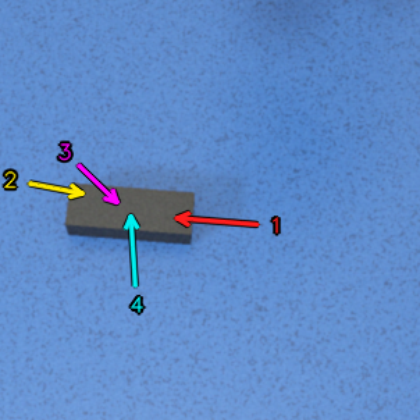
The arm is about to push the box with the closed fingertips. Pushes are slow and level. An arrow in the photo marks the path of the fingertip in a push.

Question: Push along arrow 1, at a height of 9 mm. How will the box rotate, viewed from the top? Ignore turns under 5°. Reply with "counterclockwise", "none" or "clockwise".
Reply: none
